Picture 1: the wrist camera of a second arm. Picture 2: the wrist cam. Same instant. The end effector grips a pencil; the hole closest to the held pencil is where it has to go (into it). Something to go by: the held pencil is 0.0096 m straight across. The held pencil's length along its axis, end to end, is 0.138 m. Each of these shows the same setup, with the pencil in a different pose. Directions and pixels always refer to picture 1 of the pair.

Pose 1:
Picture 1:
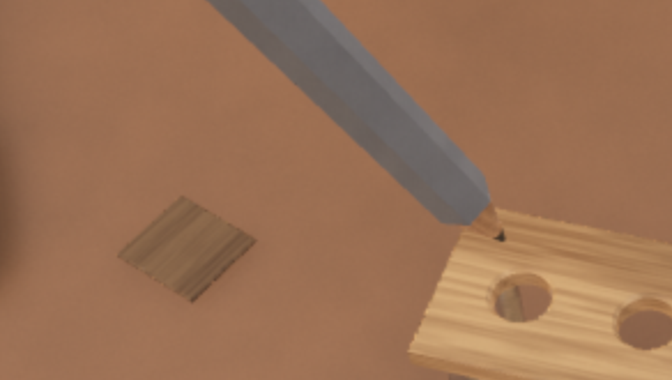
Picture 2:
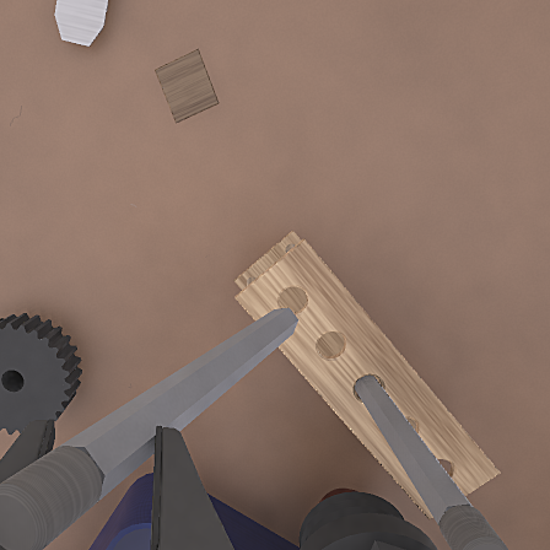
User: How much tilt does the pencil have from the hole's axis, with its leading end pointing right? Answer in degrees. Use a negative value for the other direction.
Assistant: 19.4
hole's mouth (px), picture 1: [521, 294]
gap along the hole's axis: 16.8 mm

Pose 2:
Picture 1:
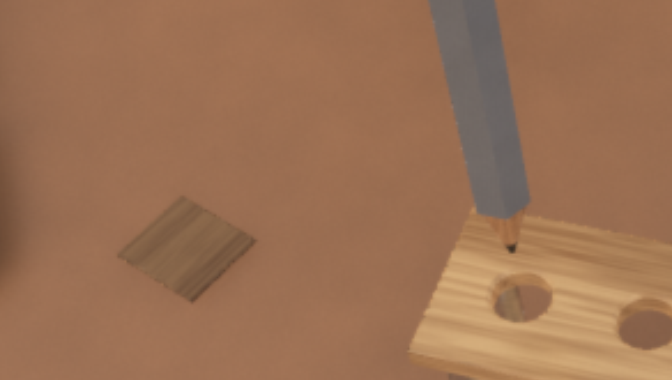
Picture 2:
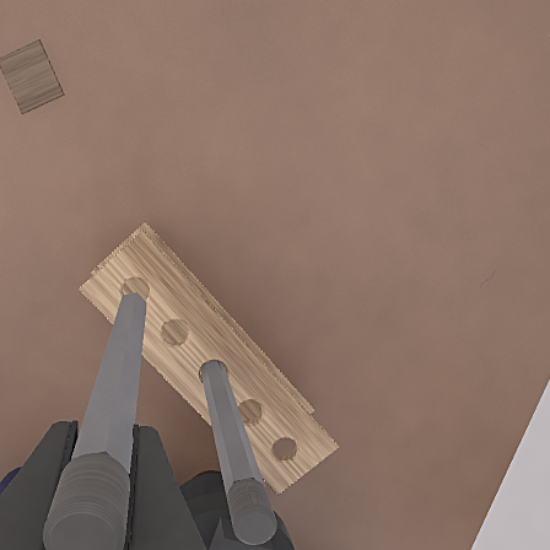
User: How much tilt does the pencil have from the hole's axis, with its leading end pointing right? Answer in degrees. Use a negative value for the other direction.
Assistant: 0.0
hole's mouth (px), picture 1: [521, 294]
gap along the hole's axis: 11.8 mm

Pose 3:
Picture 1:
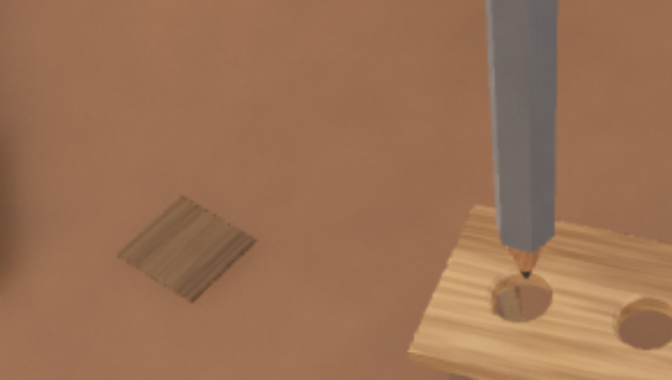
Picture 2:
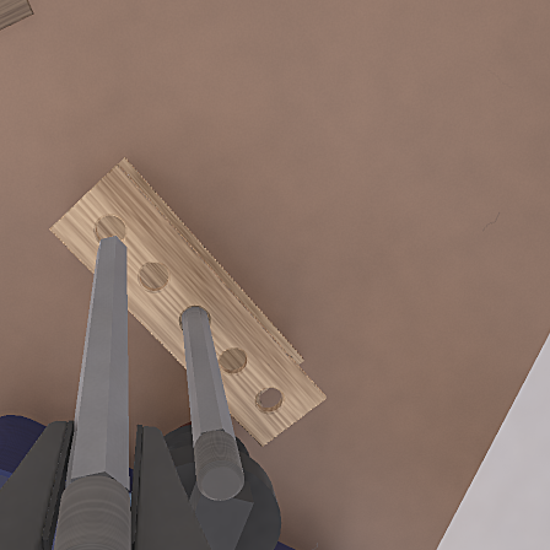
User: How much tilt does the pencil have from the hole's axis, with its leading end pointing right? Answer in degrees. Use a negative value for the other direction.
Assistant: -5.4
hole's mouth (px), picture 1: [521, 294]
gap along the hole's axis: 5.5 mm

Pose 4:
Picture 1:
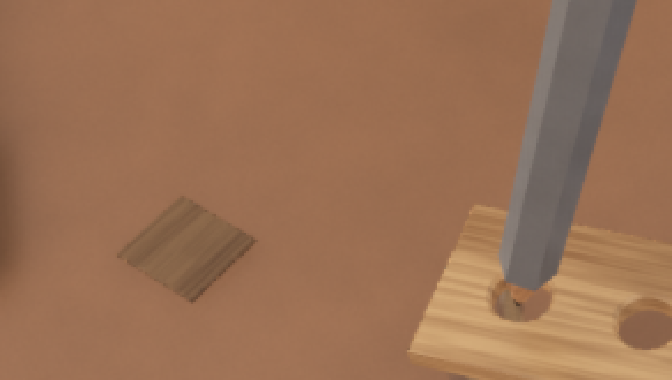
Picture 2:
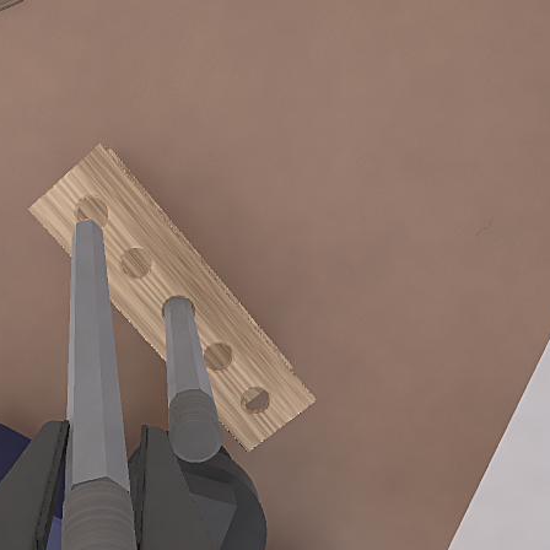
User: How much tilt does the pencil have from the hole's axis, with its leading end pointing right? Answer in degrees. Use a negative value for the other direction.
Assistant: -11.7
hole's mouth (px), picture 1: [521, 294]
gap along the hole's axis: 0.9 mm
